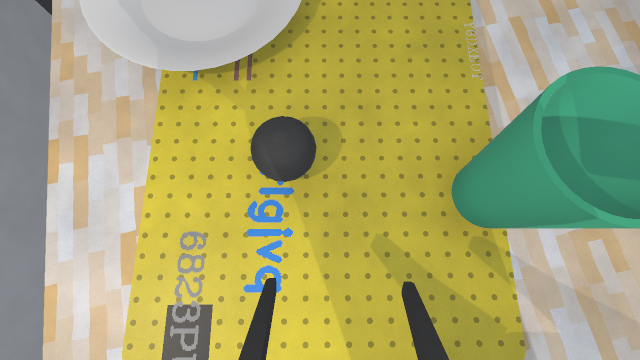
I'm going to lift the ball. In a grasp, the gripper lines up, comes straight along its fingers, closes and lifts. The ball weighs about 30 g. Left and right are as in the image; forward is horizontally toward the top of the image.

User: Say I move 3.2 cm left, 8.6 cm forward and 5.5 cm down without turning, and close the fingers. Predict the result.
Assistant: It's held firmly, and lifts cleanly.
